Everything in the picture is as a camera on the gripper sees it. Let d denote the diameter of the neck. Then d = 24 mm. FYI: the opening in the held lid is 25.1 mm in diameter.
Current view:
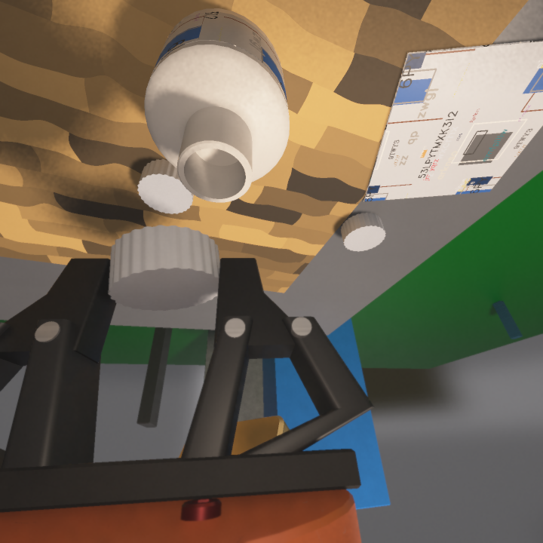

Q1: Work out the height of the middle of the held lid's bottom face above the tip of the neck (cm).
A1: 2.55

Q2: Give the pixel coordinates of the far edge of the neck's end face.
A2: [210, 201]

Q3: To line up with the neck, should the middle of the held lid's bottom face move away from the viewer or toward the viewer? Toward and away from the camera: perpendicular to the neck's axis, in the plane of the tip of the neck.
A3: Toward

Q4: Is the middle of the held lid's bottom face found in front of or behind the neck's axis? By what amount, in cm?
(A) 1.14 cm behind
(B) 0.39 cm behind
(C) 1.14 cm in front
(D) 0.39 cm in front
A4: A

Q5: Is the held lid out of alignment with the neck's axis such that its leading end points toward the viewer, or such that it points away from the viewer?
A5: Toward

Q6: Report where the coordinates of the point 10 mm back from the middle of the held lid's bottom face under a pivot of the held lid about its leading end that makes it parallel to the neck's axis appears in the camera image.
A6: [162, 284]

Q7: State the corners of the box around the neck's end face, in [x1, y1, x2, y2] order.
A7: [178, 143, 250, 202]

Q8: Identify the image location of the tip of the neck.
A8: [215, 176]

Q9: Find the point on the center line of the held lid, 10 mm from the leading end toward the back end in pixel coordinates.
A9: [169, 285]

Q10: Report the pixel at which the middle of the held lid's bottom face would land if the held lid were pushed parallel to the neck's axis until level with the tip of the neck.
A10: [180, 194]

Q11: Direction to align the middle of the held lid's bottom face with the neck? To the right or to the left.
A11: Right

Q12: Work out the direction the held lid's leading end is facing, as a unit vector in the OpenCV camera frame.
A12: [-0.20, -0.89, 0.42]

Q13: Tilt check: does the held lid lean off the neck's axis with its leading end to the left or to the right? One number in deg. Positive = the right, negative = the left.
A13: -11

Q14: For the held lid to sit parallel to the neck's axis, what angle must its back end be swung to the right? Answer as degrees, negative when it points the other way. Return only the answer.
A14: -11

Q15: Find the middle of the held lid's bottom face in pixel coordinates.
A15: [168, 254]
